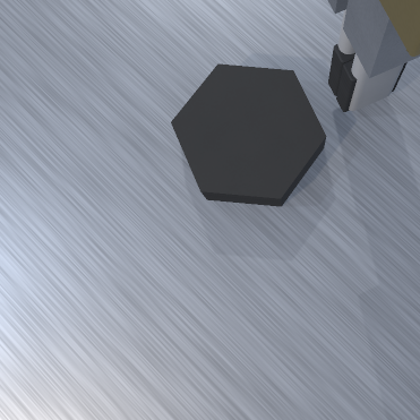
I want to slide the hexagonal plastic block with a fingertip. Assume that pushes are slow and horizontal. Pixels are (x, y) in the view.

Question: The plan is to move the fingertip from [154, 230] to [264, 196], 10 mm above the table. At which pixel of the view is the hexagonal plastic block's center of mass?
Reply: [249, 135]

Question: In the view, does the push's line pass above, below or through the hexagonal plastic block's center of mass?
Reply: Below it

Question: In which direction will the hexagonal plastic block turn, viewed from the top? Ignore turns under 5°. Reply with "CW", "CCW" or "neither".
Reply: CCW
